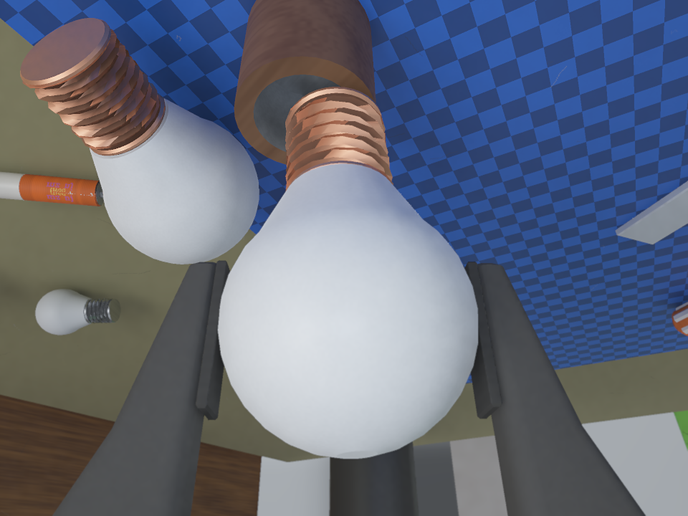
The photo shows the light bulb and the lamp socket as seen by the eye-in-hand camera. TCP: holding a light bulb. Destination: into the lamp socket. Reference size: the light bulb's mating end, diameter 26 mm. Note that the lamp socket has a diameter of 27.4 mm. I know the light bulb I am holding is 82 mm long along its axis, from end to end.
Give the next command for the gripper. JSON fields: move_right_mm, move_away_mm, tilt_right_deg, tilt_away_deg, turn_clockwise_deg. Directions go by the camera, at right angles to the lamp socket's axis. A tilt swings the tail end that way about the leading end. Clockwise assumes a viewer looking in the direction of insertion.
{"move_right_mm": -7.6, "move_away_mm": 0.0, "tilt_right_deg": -3, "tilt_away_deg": 0, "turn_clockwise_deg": 0}
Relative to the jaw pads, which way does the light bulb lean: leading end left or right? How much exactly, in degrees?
left, 2.7°
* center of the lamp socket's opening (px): (306, 118)
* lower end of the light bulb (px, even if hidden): (334, 124)
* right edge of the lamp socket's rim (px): (357, 120)
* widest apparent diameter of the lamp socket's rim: 104 px
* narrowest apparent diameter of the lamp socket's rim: 80 px
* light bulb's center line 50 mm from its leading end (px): (346, 293)
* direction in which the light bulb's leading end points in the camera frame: [-0.06, -0.85, 0.53]
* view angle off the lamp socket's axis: 41.8°
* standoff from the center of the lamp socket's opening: 1.7 mm
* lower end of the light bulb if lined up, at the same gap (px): (305, 123)
